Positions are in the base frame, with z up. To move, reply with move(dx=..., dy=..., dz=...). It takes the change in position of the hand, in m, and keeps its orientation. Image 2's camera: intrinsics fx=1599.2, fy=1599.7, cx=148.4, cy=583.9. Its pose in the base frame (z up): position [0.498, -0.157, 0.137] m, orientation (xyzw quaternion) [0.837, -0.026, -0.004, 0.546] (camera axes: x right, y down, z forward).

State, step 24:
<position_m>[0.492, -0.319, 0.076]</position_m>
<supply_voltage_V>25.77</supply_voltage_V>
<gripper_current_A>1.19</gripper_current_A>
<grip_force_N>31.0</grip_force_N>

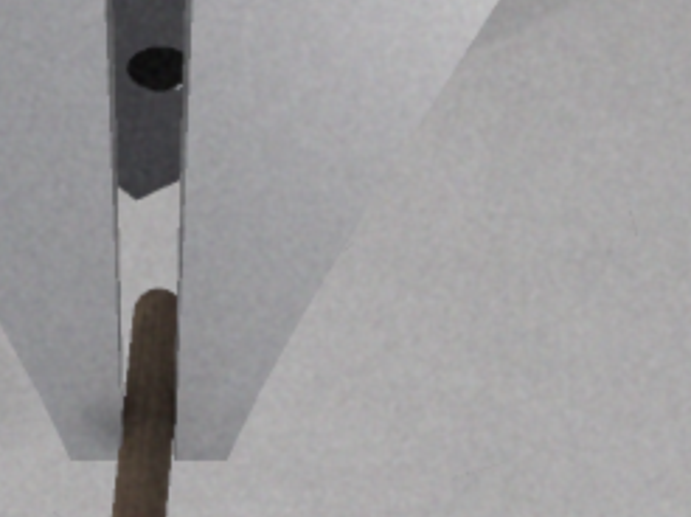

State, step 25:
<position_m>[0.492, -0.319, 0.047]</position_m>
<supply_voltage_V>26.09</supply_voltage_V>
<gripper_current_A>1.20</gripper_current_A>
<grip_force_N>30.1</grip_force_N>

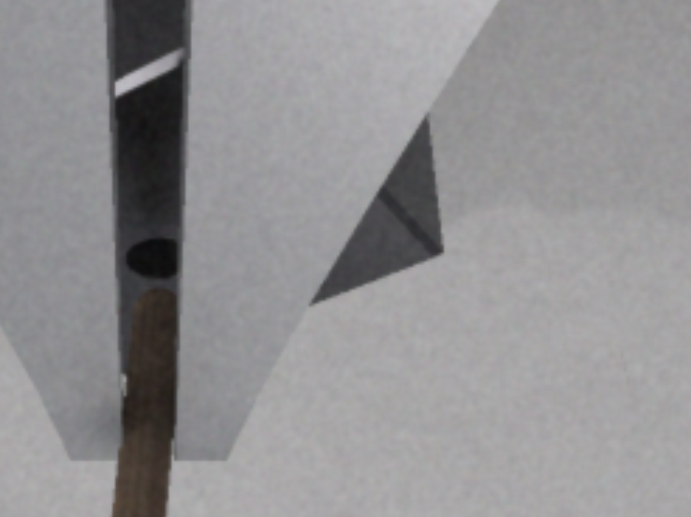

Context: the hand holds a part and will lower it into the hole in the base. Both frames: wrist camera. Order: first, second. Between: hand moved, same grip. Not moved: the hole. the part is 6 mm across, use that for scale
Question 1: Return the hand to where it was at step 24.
move(dx=0.000, dy=0.000, dz=0.029)
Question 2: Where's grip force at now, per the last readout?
30.1 N
